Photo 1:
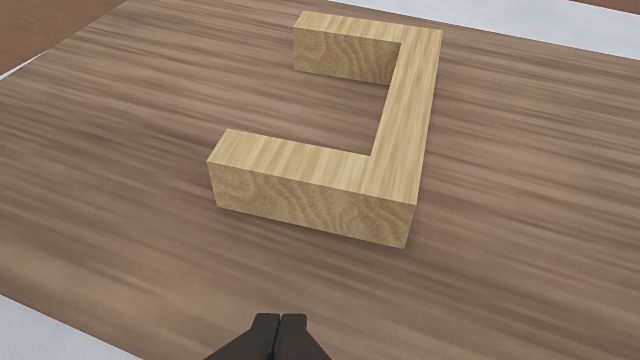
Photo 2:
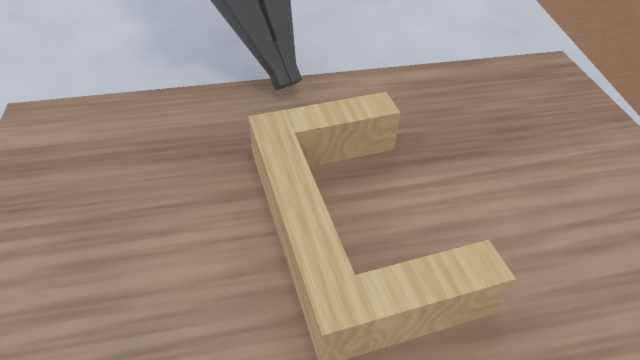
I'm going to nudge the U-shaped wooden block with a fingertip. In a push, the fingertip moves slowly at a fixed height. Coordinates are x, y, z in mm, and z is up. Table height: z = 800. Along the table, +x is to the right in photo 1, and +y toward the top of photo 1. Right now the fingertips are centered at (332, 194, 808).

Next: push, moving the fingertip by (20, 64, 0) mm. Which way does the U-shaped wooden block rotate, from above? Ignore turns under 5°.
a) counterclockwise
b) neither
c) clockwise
b
